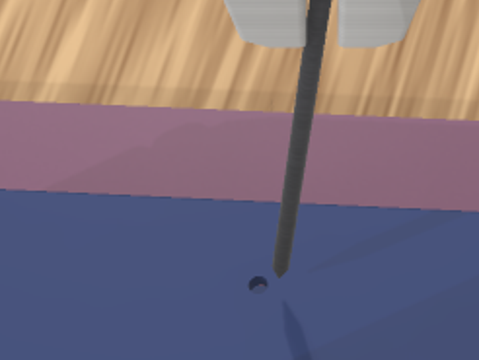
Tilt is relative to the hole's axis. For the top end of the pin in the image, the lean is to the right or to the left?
right

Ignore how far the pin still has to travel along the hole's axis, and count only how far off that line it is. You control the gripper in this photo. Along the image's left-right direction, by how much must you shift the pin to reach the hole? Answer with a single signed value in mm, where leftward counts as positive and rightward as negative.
+2.3 mm

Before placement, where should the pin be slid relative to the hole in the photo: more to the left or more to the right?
It should be slid more to the left.

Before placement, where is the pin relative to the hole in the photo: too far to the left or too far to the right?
It's too far to the right.

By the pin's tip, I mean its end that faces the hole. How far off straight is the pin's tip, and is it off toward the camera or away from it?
2°, away from the camera
